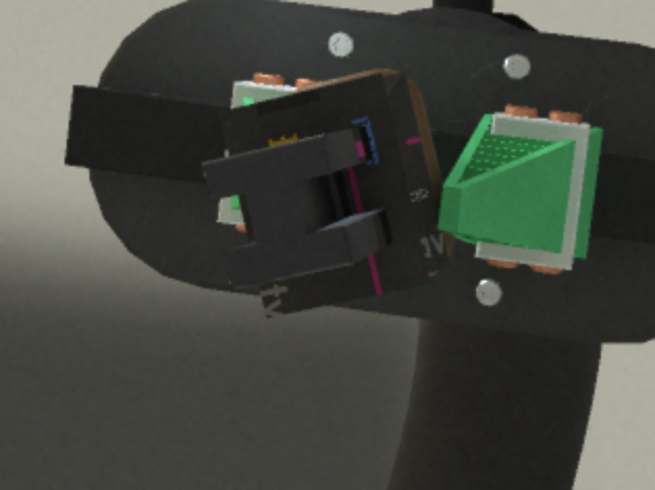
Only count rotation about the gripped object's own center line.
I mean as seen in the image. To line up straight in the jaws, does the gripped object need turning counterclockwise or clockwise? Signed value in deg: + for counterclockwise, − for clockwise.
-20.3
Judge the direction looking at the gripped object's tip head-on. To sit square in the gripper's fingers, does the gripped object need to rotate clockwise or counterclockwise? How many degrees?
Clockwise, 20.3 degrees
